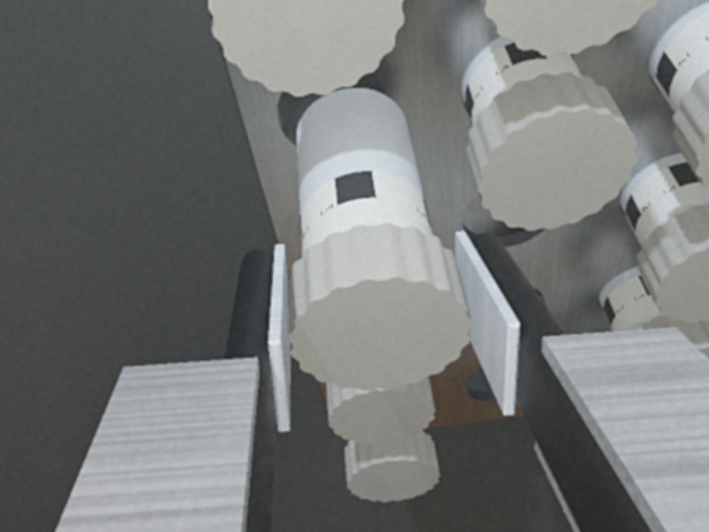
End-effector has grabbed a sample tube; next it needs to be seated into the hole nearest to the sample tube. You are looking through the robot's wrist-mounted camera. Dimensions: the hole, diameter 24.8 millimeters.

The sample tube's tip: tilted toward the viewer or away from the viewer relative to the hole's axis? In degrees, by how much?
1° away
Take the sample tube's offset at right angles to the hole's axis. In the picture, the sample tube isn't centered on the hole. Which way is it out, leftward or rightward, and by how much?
Rightward, 4 mm
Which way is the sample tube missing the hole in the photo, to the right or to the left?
It's missing it to the right.
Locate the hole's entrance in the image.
(332, 112)
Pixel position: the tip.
(351, 133)
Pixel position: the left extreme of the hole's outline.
(277, 119)
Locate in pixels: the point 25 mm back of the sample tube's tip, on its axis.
(362, 211)
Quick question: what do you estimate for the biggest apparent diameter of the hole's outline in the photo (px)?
111
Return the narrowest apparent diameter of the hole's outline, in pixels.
92
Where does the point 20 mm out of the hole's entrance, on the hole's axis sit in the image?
(339, 170)
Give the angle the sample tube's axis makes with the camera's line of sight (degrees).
37
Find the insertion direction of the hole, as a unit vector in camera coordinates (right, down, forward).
[-0.05, -0.74, 0.67]
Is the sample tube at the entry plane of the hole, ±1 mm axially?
no
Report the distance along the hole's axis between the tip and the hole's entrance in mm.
8 mm
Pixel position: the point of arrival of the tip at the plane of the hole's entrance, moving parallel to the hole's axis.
(348, 110)
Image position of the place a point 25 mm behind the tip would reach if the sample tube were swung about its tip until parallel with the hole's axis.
(362, 213)
